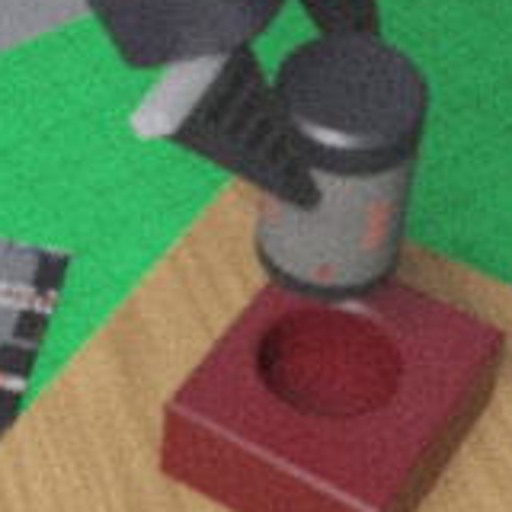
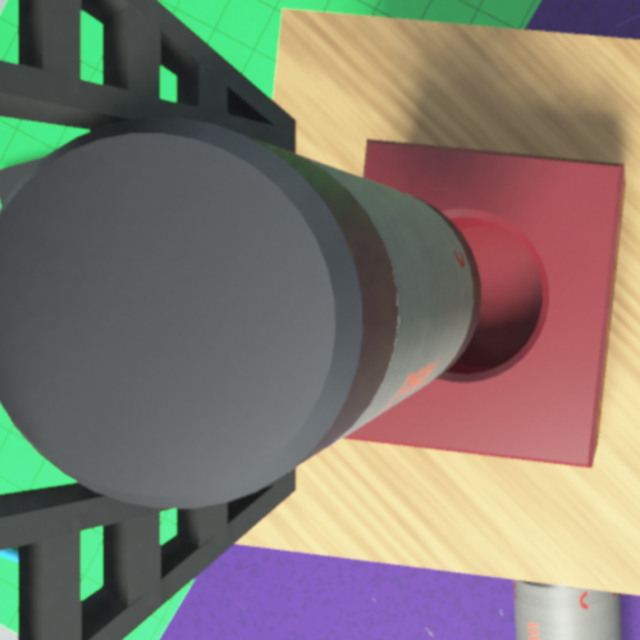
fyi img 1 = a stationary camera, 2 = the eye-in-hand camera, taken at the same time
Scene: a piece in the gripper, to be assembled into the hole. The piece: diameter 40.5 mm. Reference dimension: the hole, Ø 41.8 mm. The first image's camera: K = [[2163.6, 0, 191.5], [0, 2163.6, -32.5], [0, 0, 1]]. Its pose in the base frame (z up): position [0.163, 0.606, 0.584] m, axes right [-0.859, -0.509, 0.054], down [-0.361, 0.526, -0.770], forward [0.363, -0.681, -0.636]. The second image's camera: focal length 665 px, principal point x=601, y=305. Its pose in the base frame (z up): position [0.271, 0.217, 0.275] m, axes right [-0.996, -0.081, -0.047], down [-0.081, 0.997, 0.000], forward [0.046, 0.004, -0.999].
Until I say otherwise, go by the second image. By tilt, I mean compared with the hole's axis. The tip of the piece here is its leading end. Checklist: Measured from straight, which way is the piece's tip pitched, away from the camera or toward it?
The tip is pitched 2° away from the camera.
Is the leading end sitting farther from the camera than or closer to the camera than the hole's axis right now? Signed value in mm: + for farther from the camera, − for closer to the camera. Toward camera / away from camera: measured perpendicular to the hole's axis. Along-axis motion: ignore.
5.5
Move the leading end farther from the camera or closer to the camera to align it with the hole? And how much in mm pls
5.5 mm closer
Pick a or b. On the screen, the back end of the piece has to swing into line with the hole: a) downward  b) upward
b
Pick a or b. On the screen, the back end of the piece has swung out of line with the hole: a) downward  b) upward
a
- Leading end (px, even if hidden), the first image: x=326, y=250
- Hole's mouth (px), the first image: x=329, y=355
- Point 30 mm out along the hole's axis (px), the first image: x=340, y=285
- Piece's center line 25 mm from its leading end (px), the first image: x=335, y=191
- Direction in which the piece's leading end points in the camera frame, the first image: [-0.06, 0.73, 0.69]
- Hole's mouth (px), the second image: x=462, y=295
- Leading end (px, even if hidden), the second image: x=383, y=292
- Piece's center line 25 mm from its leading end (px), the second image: x=330, y=298
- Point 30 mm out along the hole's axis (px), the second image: x=427, y=293
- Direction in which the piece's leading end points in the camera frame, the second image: [0.01, -0.06, 1.00]
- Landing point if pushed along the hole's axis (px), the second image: x=442, y=295
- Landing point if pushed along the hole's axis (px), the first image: x=312, y=348
